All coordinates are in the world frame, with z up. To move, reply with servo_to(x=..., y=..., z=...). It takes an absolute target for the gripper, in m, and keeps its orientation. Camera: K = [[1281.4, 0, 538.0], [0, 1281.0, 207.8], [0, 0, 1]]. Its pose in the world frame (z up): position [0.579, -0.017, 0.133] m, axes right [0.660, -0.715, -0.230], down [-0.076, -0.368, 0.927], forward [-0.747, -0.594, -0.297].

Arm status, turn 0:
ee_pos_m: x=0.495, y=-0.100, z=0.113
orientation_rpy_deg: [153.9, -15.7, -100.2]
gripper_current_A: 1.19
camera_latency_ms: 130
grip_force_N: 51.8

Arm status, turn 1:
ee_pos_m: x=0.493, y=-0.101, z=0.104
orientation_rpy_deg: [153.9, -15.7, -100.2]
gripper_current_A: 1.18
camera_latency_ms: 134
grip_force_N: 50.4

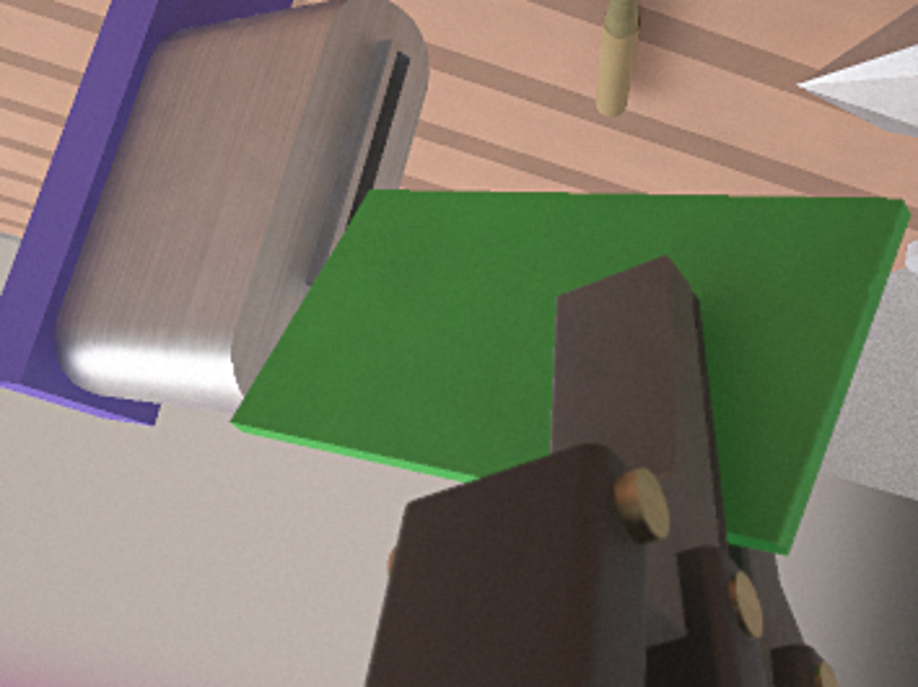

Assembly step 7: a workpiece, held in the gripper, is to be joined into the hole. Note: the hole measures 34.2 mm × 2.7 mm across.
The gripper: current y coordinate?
-0.101 m
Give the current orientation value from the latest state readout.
[153.9, -15.7, -100.2]
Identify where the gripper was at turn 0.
x=0.495, y=-0.100, z=0.113
